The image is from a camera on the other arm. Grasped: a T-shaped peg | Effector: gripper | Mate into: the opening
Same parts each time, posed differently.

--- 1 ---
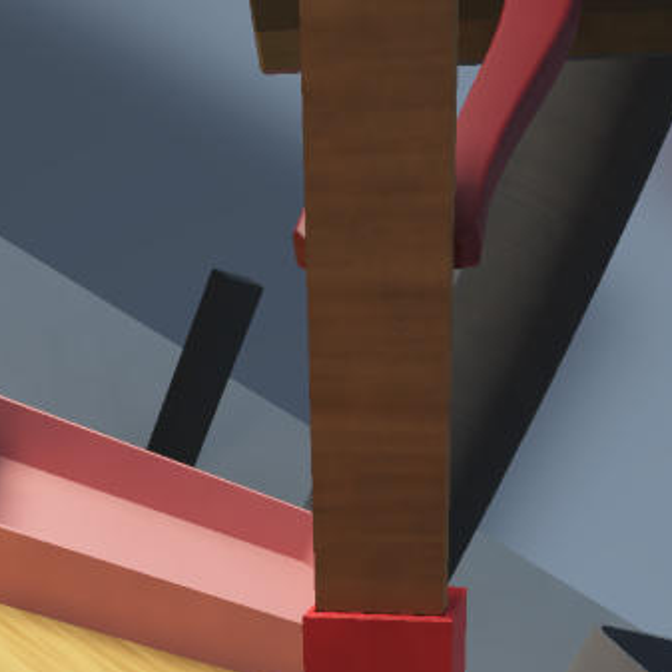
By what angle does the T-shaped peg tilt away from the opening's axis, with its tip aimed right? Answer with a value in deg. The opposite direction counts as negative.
0
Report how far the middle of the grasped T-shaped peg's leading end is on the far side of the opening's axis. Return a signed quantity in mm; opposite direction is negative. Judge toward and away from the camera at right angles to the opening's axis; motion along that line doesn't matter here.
0.0
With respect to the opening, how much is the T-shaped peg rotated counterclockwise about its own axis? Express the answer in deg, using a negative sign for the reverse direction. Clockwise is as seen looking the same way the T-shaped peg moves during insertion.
0
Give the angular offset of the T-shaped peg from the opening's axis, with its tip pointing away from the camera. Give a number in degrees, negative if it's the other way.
0
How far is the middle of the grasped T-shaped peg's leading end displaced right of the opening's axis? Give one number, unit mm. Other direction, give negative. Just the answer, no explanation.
0.0
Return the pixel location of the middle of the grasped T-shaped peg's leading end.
(389, 598)
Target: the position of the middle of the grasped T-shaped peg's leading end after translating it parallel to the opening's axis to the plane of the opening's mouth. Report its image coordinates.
(389, 599)

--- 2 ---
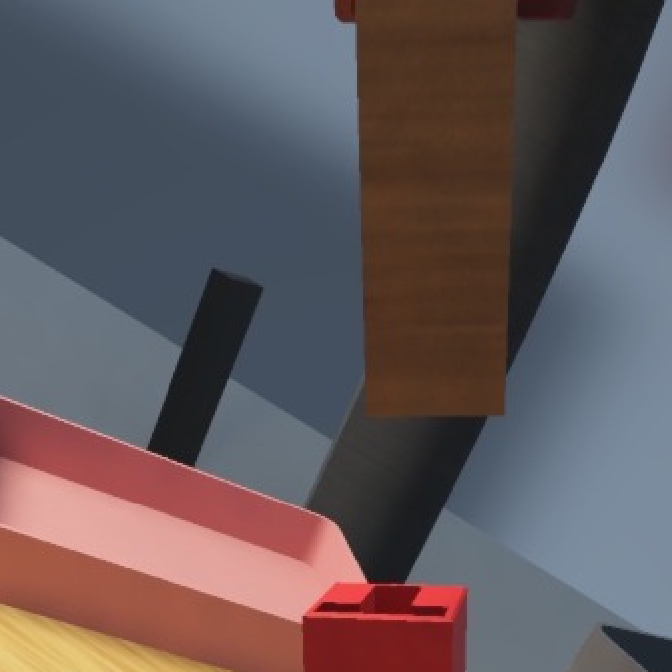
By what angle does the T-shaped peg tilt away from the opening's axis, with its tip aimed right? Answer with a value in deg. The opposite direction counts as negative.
+1
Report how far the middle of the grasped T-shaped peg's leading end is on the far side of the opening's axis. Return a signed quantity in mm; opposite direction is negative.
-0.5
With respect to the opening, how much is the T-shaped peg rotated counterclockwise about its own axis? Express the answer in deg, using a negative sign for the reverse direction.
+6
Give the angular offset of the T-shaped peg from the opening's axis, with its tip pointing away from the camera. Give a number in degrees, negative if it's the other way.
+6
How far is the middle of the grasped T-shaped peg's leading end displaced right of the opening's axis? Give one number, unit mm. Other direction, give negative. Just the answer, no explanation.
+6.4
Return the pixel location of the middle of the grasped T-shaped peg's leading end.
(437, 404)
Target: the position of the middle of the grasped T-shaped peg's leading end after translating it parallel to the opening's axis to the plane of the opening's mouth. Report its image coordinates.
(434, 600)

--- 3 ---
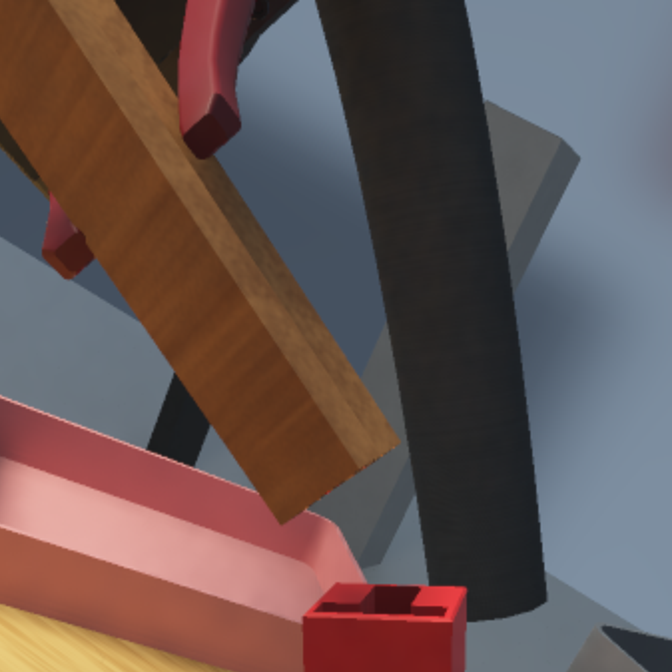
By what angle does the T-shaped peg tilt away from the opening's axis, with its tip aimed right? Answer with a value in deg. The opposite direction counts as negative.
+34
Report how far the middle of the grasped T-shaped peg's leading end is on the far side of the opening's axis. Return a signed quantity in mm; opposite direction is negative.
+3.1
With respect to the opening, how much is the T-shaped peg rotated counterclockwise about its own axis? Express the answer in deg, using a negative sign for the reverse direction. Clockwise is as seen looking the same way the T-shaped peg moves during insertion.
-27
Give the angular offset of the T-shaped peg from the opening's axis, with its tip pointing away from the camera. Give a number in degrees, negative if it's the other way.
-7
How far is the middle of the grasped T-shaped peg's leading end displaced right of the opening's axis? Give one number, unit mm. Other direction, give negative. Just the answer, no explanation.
-4.9
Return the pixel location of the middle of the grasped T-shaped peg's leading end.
(353, 475)
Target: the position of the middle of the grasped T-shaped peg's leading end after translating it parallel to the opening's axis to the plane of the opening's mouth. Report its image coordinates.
(355, 594)

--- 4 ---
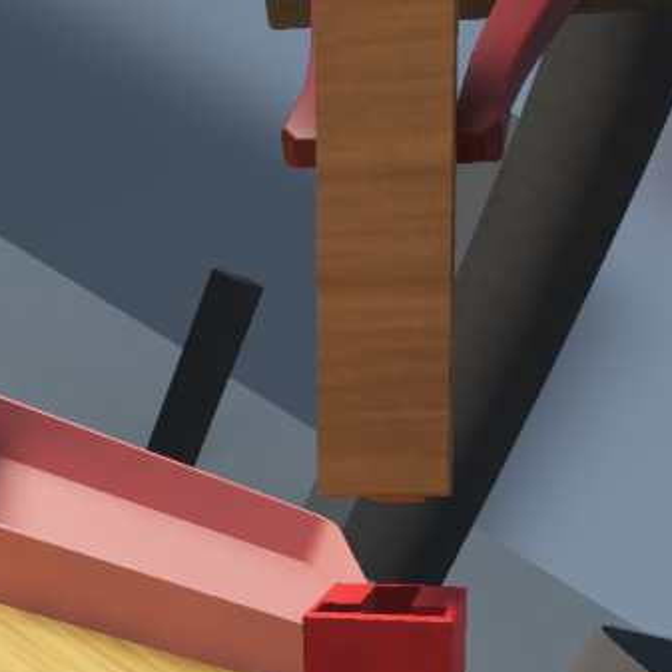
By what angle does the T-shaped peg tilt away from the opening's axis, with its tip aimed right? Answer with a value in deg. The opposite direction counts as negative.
0
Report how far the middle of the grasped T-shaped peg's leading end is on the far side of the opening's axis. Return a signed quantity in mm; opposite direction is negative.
+3.3
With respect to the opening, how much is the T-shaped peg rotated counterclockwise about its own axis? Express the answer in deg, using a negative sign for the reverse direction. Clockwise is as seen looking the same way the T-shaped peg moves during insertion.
0
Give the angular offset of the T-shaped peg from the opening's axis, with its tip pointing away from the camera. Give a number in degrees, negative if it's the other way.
-11
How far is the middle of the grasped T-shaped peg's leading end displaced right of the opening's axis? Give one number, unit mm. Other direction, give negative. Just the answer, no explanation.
+0.5
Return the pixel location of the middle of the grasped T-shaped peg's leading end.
(392, 498)
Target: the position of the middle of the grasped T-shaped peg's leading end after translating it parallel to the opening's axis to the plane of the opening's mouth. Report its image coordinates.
(392, 594)

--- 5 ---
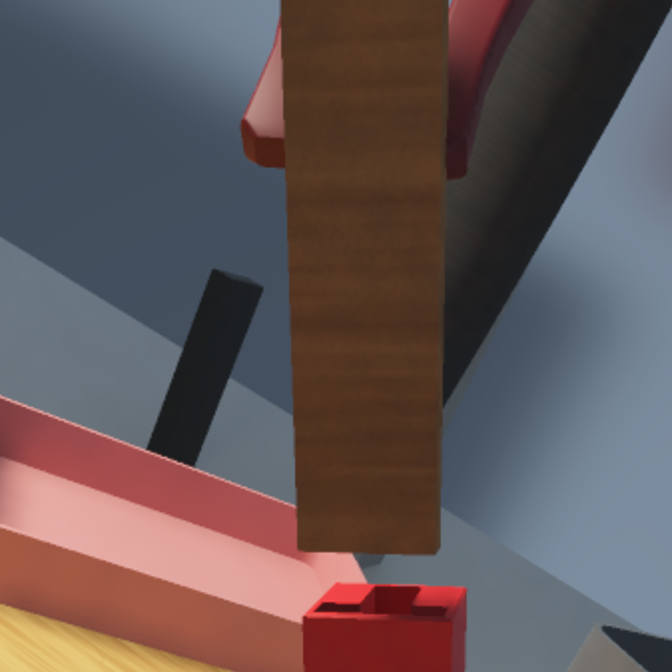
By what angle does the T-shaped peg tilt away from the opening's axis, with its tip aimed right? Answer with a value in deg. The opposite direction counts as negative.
0
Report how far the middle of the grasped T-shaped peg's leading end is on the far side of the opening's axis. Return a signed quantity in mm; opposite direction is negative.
-7.3
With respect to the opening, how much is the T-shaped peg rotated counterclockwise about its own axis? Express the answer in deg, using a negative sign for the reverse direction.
0
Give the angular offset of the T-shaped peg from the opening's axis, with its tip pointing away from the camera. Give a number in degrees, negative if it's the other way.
0
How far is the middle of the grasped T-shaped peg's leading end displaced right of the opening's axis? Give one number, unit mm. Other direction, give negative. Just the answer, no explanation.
-1.5
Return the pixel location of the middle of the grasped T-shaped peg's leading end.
(377, 541)
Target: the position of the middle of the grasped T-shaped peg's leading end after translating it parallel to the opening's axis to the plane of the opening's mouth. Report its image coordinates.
(378, 611)
